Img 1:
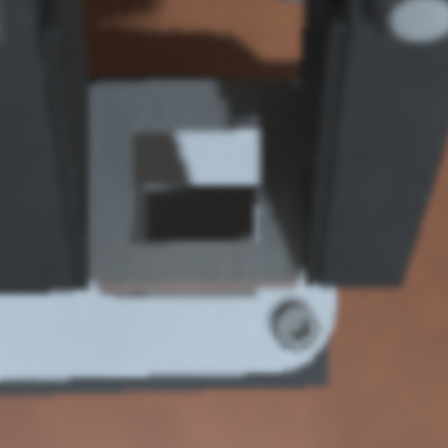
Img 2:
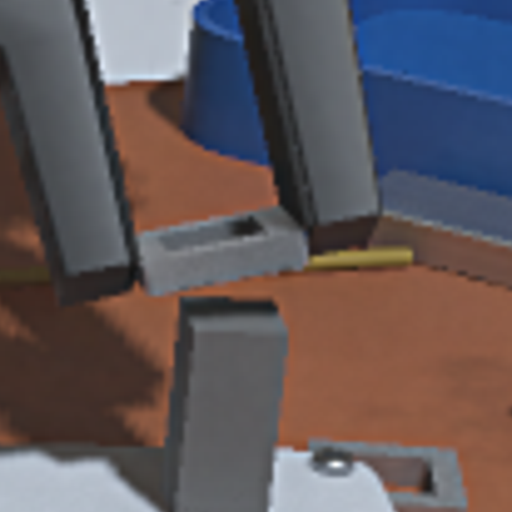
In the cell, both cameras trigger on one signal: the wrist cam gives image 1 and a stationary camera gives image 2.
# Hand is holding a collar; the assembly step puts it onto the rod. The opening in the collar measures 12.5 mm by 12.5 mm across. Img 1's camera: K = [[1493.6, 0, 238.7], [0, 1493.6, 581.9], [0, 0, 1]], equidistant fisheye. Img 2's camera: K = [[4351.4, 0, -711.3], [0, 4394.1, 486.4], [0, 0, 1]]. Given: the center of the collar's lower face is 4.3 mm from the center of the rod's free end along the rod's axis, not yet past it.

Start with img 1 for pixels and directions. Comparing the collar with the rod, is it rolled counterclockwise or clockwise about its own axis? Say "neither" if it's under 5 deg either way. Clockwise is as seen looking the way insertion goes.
neither
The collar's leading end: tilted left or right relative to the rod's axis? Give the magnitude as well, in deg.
13 deg right
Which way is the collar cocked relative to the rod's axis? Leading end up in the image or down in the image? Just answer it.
down
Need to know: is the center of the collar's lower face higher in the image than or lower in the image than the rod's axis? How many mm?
4.8 mm higher
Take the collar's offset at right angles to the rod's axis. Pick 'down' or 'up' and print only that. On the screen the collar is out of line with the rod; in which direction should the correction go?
down
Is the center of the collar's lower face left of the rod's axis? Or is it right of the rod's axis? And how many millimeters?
1.8 mm left
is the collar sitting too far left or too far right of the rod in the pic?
too far left
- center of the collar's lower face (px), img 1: [195, 191]
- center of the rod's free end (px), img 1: [202, 240]
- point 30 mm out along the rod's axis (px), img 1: [288, 231]
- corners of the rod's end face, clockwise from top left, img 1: [145, 183], [258, 184], [258, 297], [146, 298]
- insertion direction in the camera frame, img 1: [-0.26, -0.19, 0.95]
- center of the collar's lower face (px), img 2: [217, 268]
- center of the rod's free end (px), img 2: [234, 314]
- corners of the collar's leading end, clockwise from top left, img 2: [126, 270], [284, 238], [311, 266], [147, 298]
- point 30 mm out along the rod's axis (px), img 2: [259, 85]
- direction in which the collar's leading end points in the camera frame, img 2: [0.21, 0.96, 0.20]
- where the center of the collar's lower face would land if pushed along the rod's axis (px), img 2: [213, 300]
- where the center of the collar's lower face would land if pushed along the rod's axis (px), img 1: [185, 193]
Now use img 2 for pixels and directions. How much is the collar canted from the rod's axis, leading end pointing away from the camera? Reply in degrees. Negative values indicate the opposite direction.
-9
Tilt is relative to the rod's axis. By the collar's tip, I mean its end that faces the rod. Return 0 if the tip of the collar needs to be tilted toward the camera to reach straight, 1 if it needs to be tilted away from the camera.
1
